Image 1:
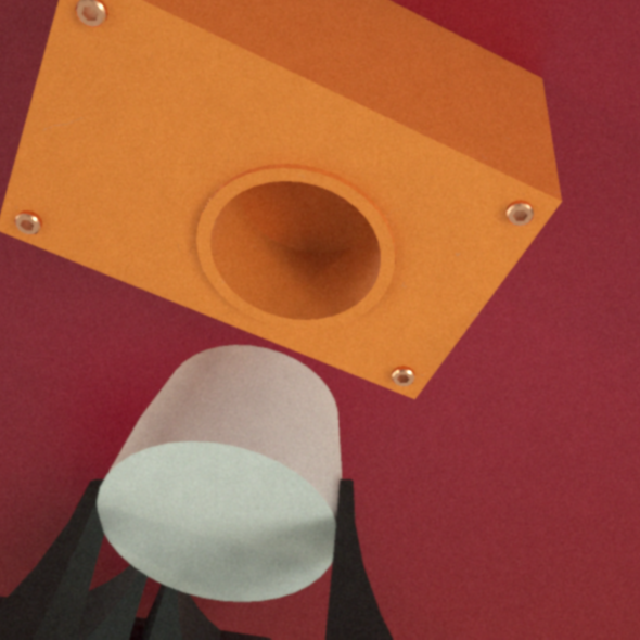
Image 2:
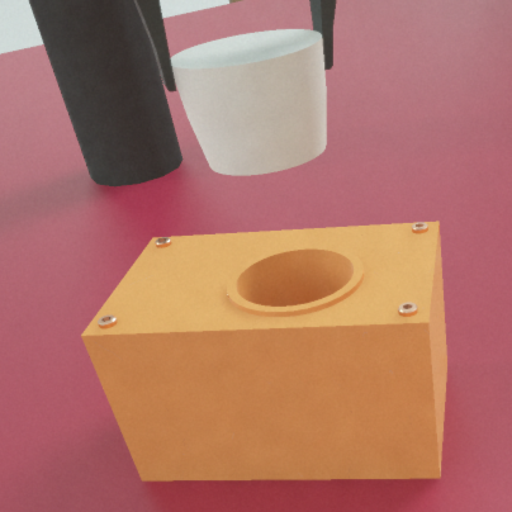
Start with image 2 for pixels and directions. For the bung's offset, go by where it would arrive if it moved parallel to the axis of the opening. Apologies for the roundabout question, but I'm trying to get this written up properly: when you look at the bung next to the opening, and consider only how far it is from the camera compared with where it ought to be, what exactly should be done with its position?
Move it farther from the camera
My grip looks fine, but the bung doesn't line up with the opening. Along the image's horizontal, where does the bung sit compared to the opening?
To the left of it.
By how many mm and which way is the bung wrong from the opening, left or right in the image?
1 mm left
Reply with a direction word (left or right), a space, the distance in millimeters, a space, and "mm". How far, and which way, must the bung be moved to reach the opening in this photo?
right 1 mm
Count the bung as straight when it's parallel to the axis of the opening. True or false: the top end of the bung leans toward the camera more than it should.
False
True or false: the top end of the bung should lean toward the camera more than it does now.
True
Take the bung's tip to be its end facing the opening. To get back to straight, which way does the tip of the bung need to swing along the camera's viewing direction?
Away from the camera
